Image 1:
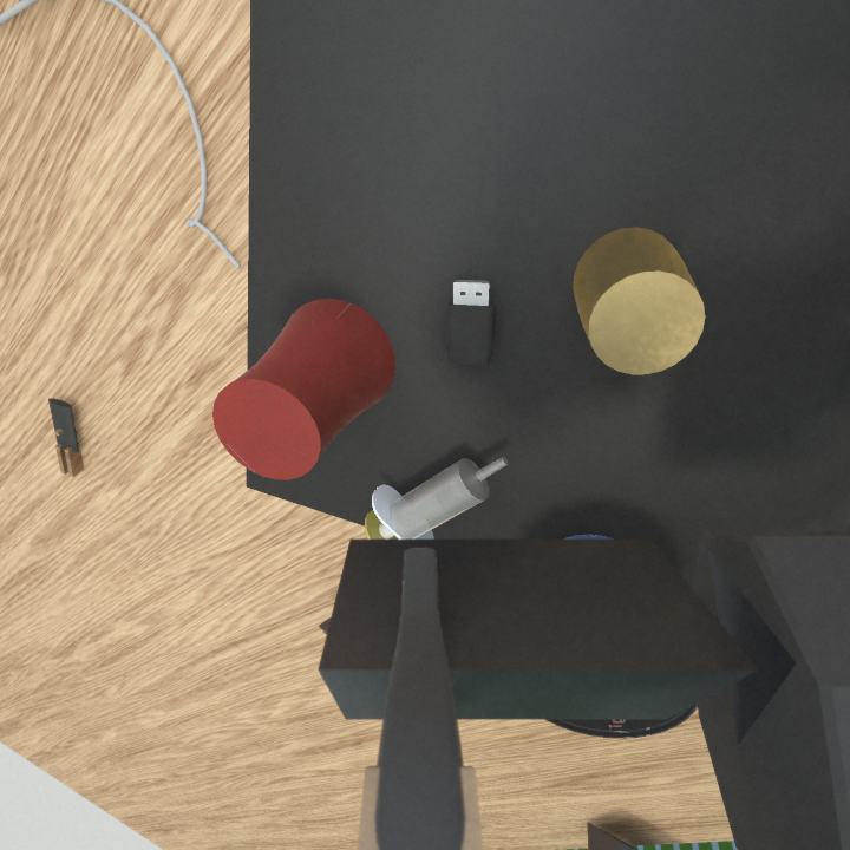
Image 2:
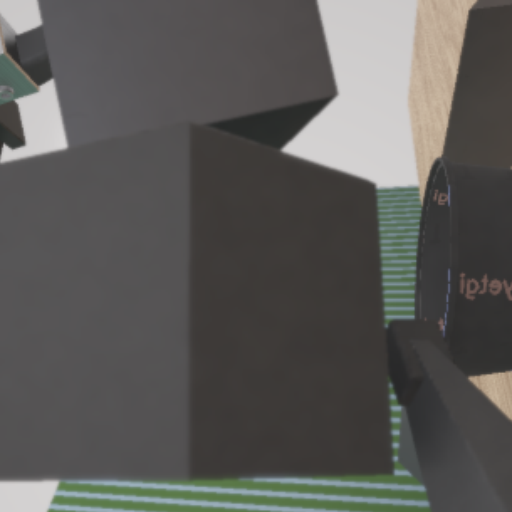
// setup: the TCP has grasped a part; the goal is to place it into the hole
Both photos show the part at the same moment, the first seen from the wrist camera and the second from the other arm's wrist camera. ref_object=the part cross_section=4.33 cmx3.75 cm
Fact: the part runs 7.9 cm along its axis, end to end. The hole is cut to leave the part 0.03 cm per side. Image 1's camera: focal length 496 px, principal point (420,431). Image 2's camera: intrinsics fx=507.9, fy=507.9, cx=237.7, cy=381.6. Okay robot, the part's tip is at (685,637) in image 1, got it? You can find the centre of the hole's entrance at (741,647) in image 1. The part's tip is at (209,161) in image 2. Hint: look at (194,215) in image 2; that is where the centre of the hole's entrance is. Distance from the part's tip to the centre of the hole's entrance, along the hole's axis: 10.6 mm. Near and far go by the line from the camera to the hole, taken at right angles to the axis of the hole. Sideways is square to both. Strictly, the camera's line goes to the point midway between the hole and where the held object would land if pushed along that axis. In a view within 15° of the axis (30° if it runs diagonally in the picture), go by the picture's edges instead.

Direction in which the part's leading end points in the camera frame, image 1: [1.00, 0.00, 0.00]
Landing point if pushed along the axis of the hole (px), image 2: (209,216)
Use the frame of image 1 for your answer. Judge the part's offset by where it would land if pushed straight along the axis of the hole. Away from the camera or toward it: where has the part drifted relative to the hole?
Away from it
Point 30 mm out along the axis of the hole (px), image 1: (597,641)
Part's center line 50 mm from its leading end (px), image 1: (466,637)
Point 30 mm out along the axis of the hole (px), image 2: (194,66)
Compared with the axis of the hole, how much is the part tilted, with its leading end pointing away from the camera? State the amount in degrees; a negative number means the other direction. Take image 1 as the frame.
13
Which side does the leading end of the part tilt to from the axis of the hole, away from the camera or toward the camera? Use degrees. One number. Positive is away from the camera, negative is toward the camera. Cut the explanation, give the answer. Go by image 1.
13
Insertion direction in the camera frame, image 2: [0.01, 0.99, -0.16]
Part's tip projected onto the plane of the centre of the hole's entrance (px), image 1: (736,639)
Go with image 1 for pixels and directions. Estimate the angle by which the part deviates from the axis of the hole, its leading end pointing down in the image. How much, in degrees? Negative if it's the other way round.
-2
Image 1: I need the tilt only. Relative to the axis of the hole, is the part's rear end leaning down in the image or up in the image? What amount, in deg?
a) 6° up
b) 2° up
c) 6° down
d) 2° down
d
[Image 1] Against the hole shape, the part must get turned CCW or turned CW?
CCW
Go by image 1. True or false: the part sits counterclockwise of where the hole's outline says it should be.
False.
